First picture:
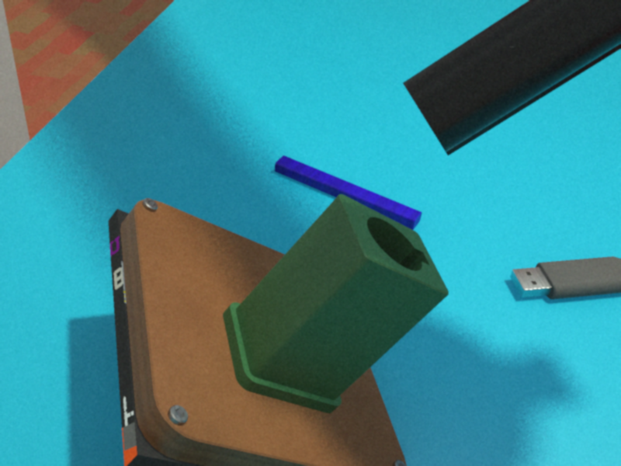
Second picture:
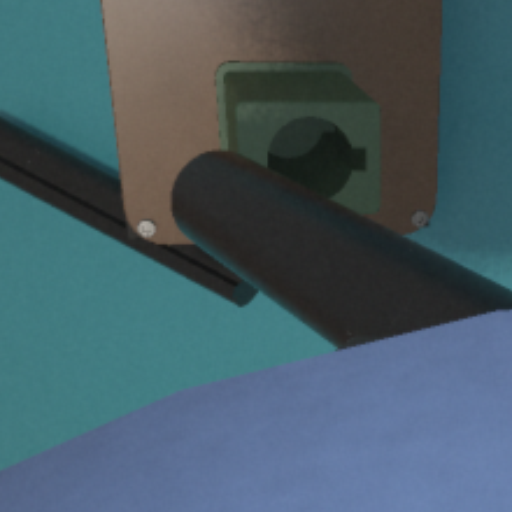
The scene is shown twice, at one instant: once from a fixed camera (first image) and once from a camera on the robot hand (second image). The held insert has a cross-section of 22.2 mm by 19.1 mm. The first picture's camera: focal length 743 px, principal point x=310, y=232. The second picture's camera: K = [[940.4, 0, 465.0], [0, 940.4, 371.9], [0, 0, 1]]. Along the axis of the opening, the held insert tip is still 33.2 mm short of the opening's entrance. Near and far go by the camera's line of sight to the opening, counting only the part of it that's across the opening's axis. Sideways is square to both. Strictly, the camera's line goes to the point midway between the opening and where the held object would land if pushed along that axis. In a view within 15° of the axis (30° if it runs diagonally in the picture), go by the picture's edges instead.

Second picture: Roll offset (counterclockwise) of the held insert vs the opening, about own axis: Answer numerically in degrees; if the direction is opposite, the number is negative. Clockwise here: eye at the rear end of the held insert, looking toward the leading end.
+2

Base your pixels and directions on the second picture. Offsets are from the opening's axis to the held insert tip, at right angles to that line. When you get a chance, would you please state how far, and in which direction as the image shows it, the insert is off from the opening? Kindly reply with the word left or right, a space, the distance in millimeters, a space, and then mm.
left 22 mm

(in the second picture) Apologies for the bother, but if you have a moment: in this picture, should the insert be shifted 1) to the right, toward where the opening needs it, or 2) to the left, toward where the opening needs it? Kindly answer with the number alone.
1

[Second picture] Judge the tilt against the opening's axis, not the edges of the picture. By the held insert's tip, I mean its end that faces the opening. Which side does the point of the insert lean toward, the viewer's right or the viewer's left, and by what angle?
The viewer's left, 19°

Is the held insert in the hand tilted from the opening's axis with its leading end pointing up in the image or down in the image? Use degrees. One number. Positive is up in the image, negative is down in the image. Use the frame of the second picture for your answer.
+1

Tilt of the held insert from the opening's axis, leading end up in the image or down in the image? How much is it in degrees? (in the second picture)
up, 1 deg
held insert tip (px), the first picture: x=424, y=117
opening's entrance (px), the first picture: x=394, y=243
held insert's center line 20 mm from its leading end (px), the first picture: x=499, y=69
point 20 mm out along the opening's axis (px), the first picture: x=445, y=191
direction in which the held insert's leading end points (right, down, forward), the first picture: [-0.83, 0.52, 0.21]
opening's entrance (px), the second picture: x=310, y=160
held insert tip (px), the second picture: x=219, y=200
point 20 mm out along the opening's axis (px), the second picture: x=323, y=181
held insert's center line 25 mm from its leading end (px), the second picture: x=276, y=234
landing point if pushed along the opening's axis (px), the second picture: x=212, y=161
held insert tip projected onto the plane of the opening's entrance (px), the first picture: x=335, y=214
